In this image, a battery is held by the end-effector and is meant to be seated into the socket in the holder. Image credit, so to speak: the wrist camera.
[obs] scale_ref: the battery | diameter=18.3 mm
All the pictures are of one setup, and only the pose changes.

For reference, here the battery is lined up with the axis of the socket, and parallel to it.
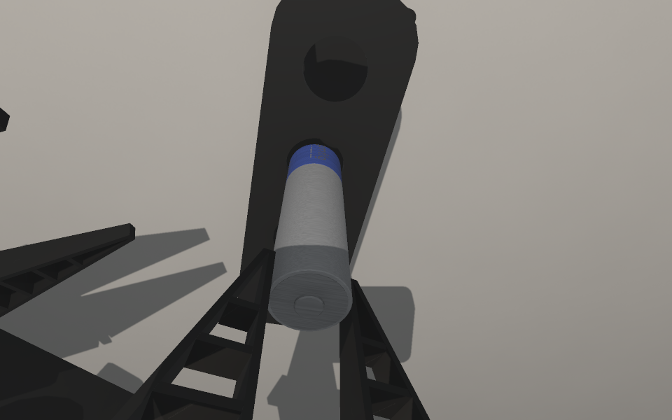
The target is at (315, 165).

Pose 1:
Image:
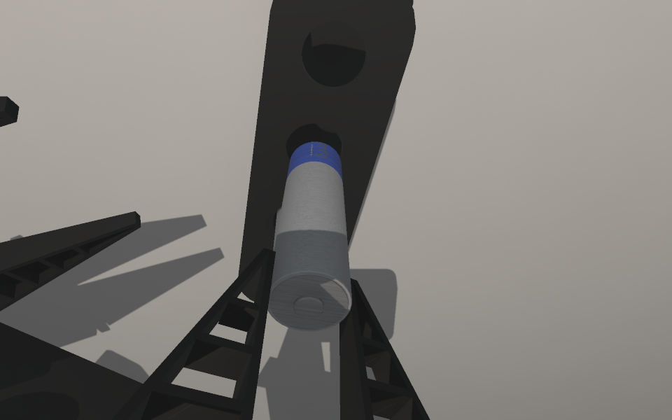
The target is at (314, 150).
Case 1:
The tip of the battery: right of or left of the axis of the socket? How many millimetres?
Right, 0.2 mm
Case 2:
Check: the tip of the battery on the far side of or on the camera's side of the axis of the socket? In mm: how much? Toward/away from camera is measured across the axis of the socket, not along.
Far side, 2.4 mm
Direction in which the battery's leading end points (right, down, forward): [-0.02, -0.55, 0.84]

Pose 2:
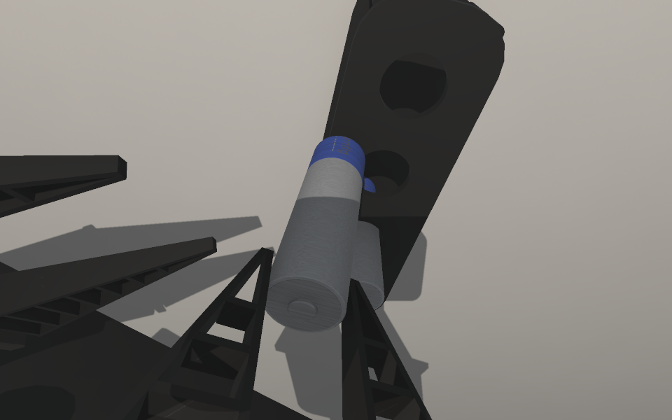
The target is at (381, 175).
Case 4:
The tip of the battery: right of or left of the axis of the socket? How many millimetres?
Left, 14.8 mm
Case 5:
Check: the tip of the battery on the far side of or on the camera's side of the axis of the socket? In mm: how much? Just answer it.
Camera's side, 8.1 mm
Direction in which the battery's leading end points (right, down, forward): [0.12, -0.59, 0.80]

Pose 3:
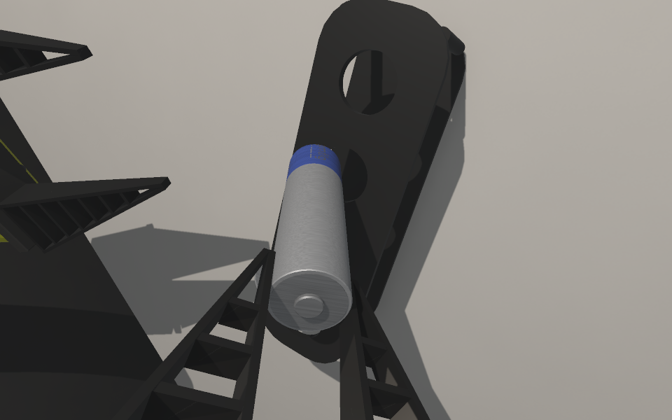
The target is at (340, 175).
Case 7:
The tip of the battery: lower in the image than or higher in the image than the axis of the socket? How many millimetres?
Higher, 5.5 mm
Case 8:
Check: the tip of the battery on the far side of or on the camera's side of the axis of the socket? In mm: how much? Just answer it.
Far side, 5.4 mm
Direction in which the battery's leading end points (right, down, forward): [-0.03, -0.53, 0.85]

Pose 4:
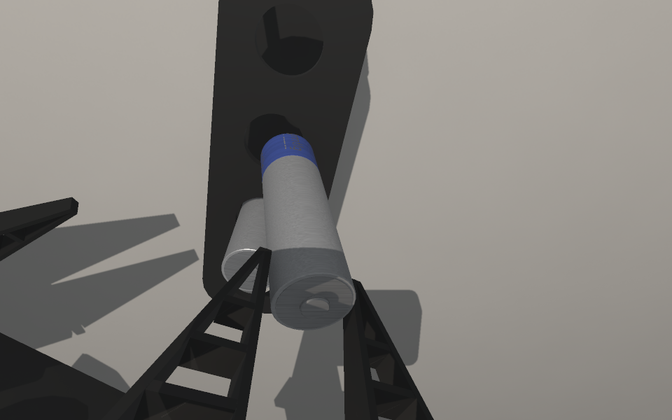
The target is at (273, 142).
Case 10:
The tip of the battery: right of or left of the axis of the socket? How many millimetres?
Right, 5.6 mm
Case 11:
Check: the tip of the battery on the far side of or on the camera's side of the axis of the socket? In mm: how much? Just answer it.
Far side, 2.3 mm
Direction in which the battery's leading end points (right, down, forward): [-0.19, -0.59, 0.79]

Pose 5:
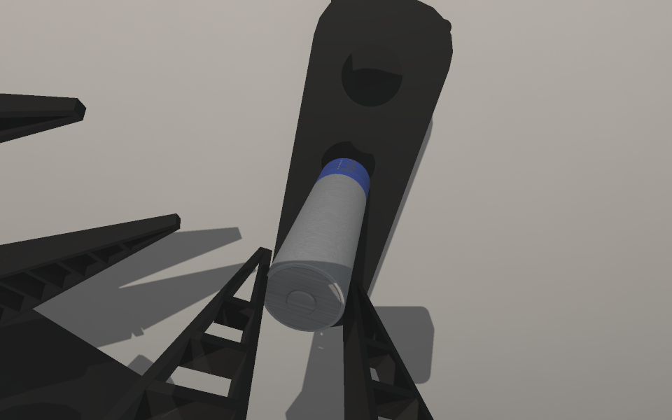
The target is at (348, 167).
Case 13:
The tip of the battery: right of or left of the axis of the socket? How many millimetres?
Left, 1.0 mm
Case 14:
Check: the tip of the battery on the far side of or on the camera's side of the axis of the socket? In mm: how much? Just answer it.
Far side, 2.2 mm
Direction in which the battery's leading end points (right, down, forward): [0.16, -0.45, 0.88]

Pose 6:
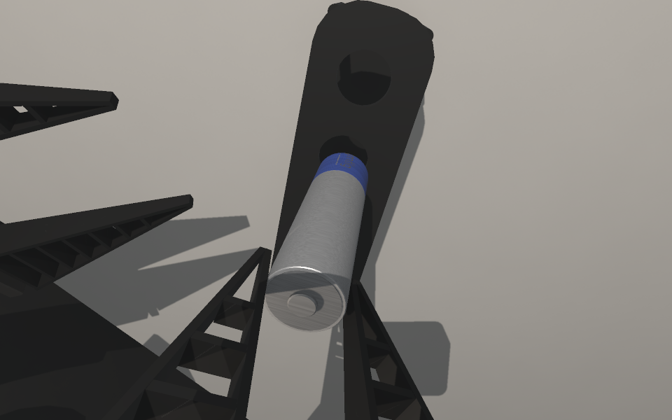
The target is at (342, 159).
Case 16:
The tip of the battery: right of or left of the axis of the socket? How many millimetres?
Right, 1.2 mm
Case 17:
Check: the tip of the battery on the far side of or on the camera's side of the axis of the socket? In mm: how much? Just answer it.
Camera's side, 3.7 mm
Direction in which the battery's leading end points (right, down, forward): [0.14, -0.48, 0.86]

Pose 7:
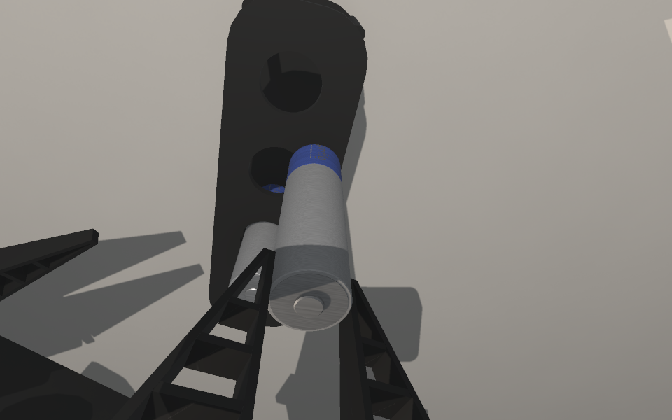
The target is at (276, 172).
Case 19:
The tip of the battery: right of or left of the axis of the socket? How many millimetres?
Right, 13.6 mm
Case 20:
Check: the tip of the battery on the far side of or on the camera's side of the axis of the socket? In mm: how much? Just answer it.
Camera's side, 7.6 mm
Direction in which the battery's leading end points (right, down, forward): [-0.03, -0.53, 0.85]
